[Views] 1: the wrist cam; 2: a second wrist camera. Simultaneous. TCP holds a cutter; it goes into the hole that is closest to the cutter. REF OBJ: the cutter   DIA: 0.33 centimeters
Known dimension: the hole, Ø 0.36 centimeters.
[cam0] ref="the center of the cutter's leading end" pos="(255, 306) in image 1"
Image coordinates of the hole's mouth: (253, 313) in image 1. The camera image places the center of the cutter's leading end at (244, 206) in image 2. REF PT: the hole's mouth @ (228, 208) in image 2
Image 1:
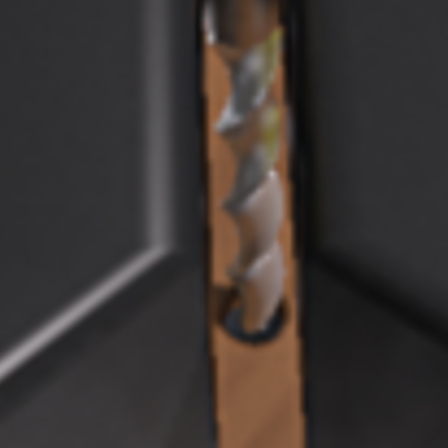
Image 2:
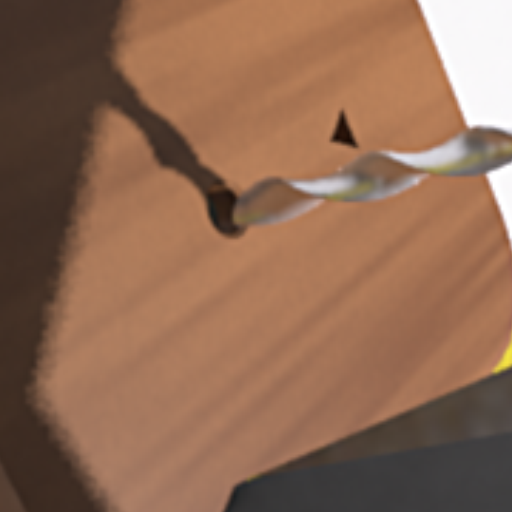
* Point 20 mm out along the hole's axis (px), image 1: (246, 149)
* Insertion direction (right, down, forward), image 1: [0.03, 0.55, 0.84]
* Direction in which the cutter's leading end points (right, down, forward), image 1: [0.03, 0.55, 0.84]
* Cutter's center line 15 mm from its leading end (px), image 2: (431, 161)
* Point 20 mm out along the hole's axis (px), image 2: (480, 147)
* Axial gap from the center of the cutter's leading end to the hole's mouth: 1.2 mm
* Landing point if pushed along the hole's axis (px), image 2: (229, 210)
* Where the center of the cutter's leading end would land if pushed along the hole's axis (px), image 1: (256, 314)
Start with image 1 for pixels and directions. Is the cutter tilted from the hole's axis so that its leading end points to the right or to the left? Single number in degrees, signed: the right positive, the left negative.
0.0
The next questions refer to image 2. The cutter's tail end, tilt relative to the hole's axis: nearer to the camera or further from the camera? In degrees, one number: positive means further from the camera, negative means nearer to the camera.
0.0
